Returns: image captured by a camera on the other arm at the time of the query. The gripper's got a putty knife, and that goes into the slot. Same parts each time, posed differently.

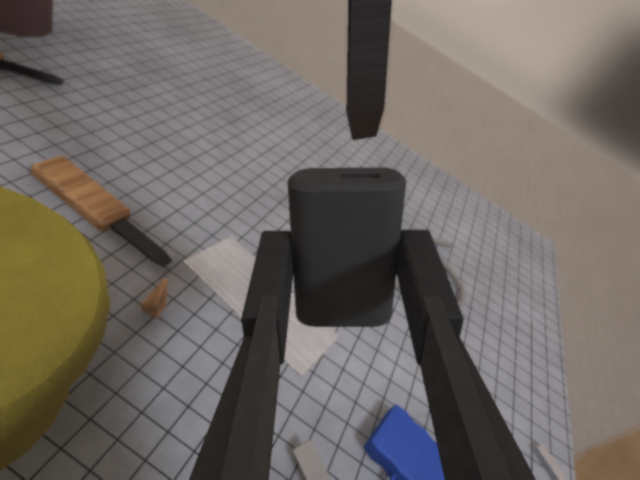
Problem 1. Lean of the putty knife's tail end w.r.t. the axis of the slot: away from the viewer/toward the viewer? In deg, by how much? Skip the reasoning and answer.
1° toward
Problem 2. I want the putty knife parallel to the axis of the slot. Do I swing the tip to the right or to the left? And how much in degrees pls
0°
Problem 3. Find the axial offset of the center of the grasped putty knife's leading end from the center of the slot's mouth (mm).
11

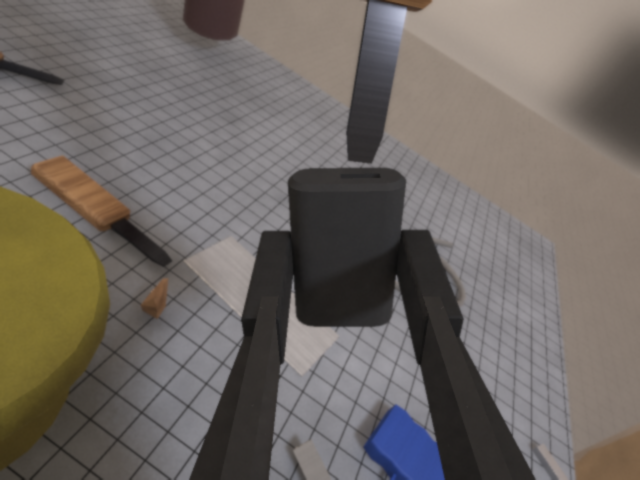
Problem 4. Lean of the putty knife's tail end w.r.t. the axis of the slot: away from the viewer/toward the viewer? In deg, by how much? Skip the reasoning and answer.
18° away
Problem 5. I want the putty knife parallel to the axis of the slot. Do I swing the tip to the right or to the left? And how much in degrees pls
8° right
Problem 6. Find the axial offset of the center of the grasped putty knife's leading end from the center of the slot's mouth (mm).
3

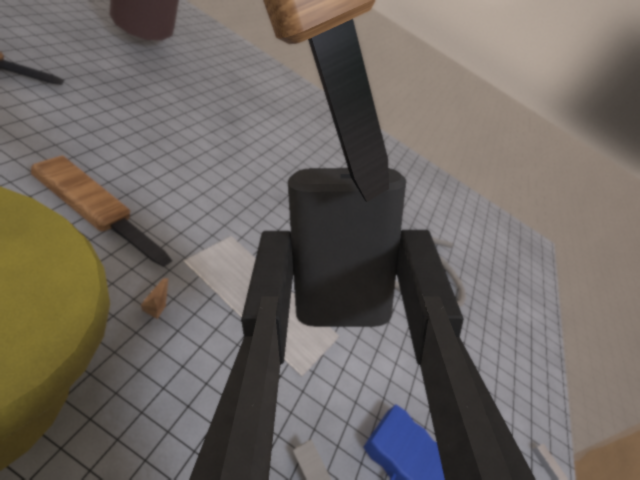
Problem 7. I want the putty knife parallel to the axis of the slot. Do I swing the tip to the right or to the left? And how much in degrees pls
17° left
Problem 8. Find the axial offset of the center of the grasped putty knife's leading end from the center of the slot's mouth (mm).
2

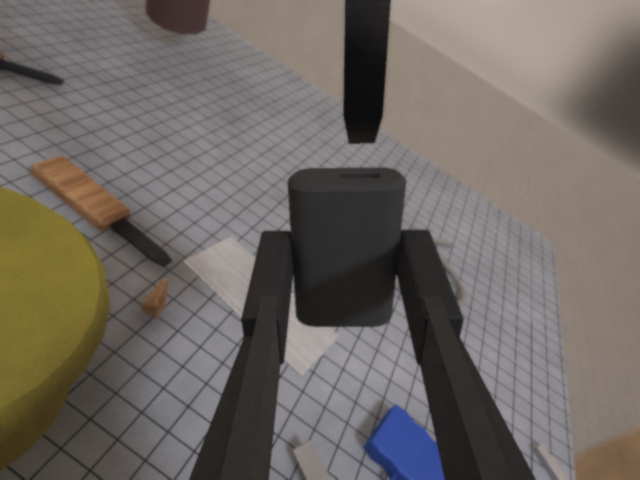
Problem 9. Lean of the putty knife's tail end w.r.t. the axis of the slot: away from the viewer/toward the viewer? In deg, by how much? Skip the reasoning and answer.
0°
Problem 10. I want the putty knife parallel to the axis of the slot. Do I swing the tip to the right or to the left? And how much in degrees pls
0°
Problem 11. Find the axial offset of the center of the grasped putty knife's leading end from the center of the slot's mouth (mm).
10

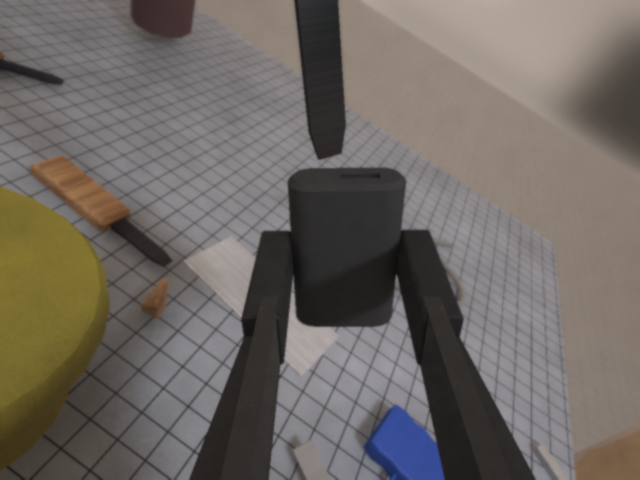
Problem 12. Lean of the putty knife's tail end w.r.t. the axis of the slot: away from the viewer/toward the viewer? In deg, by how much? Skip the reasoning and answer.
3° away
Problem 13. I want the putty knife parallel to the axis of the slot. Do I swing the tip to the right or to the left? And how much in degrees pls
5° left
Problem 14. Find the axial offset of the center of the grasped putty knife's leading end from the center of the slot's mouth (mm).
8

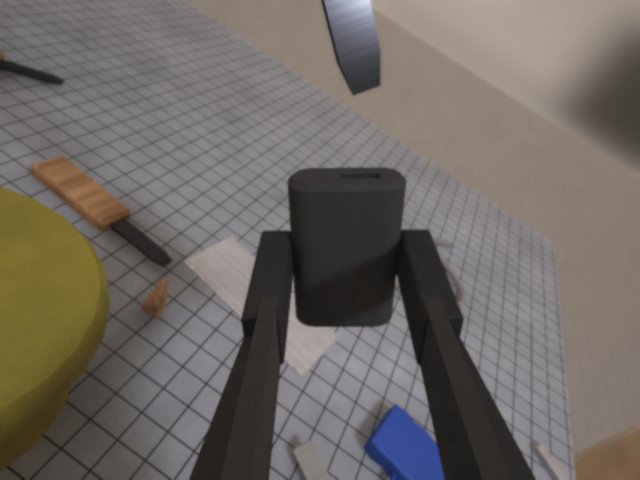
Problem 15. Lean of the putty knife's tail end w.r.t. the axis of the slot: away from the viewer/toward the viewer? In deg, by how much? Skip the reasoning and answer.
6° away
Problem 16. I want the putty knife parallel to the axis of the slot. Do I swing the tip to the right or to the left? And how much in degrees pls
16° left
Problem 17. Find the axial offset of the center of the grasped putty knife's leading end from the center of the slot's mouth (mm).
27

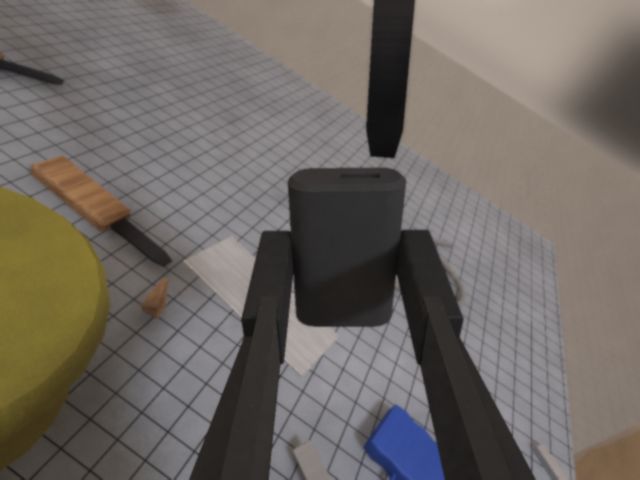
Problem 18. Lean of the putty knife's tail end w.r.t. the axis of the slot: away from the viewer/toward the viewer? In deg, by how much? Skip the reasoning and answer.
12° away
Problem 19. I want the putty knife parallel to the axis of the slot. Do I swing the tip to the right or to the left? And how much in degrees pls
1° right
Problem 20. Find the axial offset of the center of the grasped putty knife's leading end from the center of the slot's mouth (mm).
4

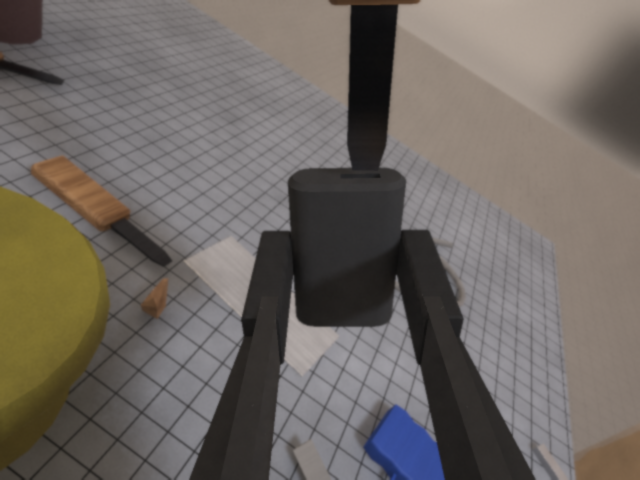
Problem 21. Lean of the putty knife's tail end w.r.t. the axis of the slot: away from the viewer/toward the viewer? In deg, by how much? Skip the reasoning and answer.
3° toward
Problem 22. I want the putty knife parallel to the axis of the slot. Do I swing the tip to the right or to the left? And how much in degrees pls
0°
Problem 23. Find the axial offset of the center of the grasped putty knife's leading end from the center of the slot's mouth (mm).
3
